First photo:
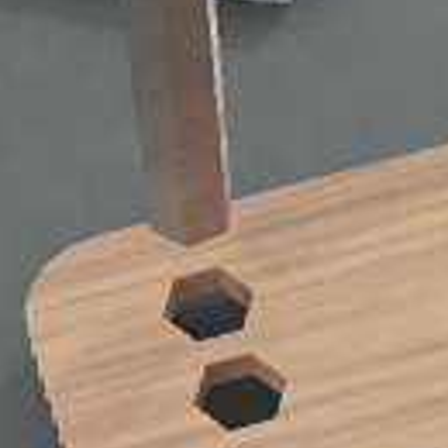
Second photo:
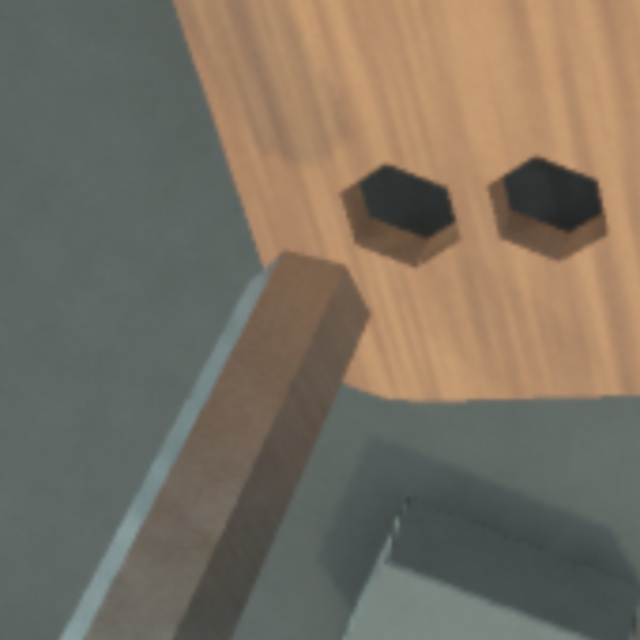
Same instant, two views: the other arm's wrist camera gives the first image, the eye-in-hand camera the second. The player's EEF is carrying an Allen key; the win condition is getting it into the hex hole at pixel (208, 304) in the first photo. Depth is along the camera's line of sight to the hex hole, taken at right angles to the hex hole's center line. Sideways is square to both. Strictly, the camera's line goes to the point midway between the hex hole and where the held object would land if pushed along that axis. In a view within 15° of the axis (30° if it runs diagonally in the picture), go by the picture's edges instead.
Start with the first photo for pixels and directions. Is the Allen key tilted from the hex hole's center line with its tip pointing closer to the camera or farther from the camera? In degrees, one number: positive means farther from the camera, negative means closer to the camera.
0

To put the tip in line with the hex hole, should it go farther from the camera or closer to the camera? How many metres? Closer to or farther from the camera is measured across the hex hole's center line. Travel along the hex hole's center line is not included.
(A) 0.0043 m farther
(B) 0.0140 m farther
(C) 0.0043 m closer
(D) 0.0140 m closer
C

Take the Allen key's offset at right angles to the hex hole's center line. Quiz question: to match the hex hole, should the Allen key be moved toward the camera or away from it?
Toward it

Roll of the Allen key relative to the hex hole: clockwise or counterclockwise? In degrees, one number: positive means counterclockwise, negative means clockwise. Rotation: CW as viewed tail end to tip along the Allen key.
9

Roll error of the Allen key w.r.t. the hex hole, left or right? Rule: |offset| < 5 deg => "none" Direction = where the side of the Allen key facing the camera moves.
right
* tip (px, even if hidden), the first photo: x=191, y=216
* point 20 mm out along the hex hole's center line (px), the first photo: x=196, y=186
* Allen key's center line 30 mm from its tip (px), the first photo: x=171, y=22
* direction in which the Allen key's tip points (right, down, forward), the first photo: [0.02, 0.59, 0.81]
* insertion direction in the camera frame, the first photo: [0.02, 0.59, 0.81]
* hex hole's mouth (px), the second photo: x=400, y=216
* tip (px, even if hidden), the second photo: x=312, y=294
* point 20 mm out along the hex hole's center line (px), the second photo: x=328, y=381
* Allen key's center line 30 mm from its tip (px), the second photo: x=170, y=590
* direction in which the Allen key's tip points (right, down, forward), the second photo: [0.12, -0.57, 0.82]
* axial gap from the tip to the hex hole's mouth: 0.0098 m
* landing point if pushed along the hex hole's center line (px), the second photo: x=348, y=218
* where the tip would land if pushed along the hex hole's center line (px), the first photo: x=197, y=273

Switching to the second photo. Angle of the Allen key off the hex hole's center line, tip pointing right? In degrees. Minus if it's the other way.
0
